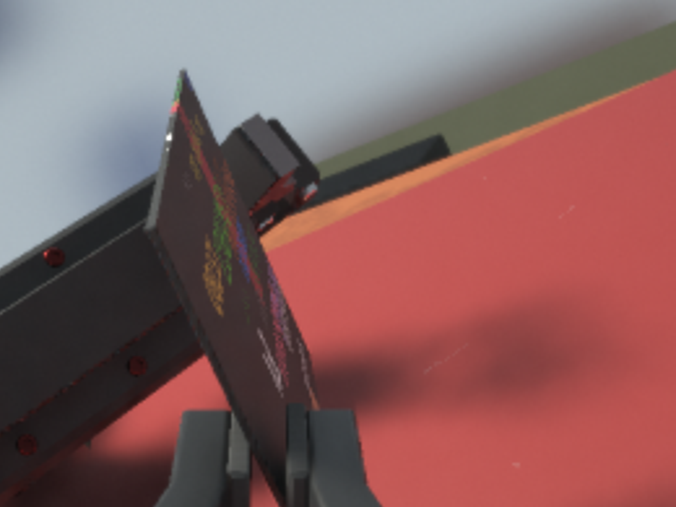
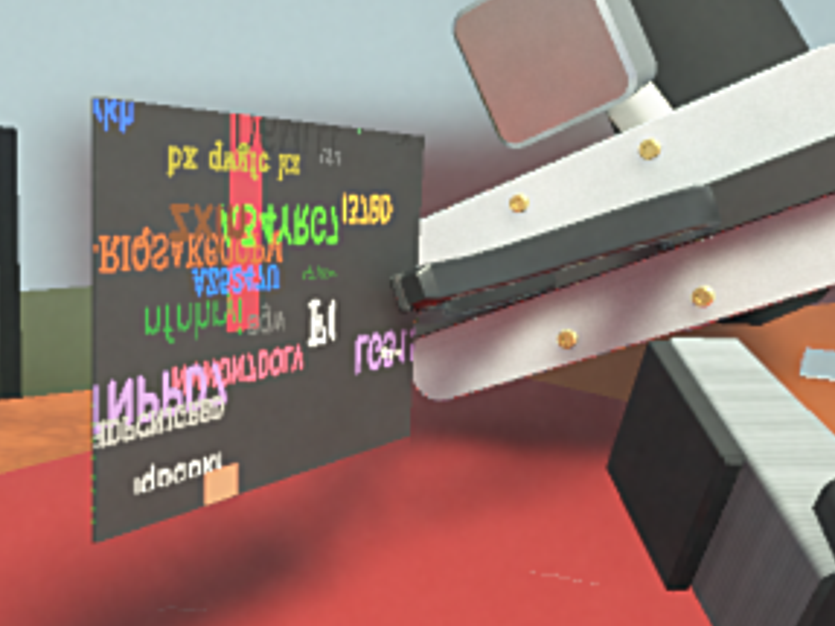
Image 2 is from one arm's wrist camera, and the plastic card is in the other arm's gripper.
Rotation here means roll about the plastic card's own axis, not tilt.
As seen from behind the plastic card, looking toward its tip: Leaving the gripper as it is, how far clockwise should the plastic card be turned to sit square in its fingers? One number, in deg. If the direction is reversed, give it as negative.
+22.5
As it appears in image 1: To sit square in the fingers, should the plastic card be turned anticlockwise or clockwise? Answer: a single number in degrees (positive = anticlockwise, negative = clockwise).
-22.5
